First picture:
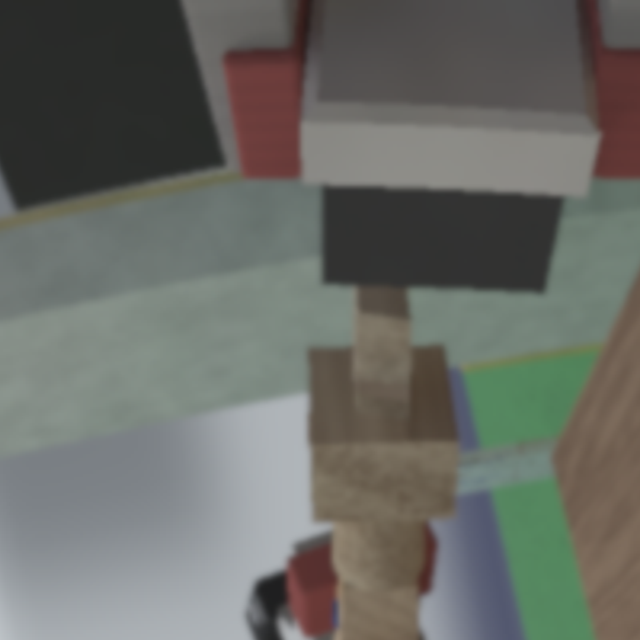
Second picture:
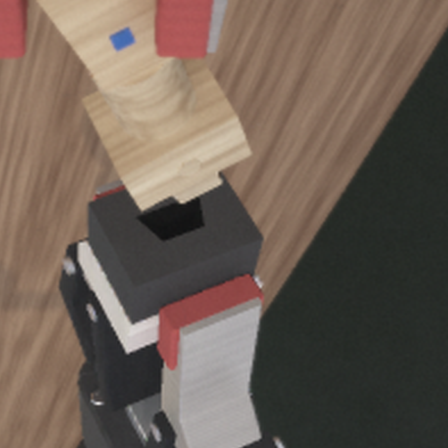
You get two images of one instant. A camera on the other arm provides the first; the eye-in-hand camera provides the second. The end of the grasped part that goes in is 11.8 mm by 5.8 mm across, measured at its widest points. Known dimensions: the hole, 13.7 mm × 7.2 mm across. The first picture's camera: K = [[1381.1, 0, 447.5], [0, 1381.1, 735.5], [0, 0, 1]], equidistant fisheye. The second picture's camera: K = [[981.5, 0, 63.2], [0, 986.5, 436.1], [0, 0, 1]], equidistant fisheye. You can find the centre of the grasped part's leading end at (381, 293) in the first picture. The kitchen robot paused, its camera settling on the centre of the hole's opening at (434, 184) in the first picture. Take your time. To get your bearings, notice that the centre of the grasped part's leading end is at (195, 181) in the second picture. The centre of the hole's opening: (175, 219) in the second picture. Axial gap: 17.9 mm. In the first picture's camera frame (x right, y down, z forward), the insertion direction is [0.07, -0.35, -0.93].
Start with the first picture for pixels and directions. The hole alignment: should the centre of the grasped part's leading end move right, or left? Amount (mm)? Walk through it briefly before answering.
Tip at (381, 293), hole at (434, 184)
Gap along the axis ≈ 17.9 mm
Pushed straight in, it lands at (387, 182)
Its miss has a component of 47.7 px left
Scale that way ≈ 10.13 px/mm
Offset = 47.7 / 10.13 = 4.7 mm
Answer: 4.7 mm right
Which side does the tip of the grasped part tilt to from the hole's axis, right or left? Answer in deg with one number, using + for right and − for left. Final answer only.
-2
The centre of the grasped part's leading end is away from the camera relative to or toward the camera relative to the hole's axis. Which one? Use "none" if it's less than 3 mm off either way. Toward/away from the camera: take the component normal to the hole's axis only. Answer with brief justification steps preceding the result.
The first picture: tip at (381, 293), hole at (434, 184)
The second picture: tip at (195, 181), hole at (175, 219)
Let g be the gap along the axis, d the offset away from the first picture's camera, and s the offset to the right in the first picture
s ≈ -4.7 mm
In the first picture it looks 12.6 mm out along the axis: 0.69 g - 0.72 d - 0.02 s = 12.6
In the second picture it looks 6.9 mm out along the axis: 0.57 g + 0.47 d + 0.67 s = 6.9
Solving: g = 17.8 mm, d = -0.3 mm
Answer: none
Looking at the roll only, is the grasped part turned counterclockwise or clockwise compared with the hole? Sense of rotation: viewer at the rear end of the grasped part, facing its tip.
clockwise
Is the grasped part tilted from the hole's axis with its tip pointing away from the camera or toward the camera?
away
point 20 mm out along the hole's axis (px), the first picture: (424, 306)
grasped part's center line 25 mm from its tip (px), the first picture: (379, 471)
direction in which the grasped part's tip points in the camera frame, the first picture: [0.04, -0.65, -0.76]
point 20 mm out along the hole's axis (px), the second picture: (183, 154)
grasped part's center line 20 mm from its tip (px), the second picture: (165, 122)
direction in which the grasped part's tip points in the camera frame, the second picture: [0.35, 0.23, 0.91]
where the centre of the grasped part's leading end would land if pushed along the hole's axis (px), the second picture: (186, 238)
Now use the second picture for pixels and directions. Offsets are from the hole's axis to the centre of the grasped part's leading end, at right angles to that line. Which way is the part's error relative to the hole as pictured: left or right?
Right
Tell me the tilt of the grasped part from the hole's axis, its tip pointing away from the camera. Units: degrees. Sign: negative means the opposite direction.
+10
